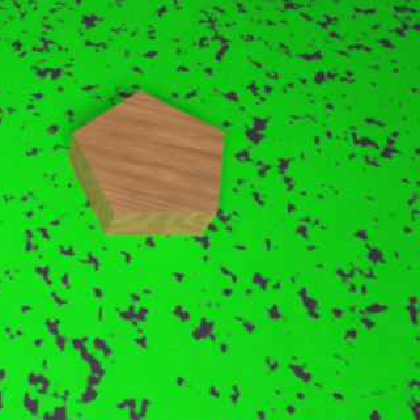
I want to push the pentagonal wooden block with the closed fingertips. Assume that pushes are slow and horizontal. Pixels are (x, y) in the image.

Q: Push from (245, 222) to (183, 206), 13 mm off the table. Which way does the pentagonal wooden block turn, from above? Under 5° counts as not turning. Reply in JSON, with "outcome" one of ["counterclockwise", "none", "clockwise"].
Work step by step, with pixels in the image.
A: In the image, it goes mostly left.
The center of mass is at (147, 166).
The push's line passes below the center of mass.
Pushing left, below the center of mass, turns it clockwise.
Answer: {"outcome": "clockwise"}
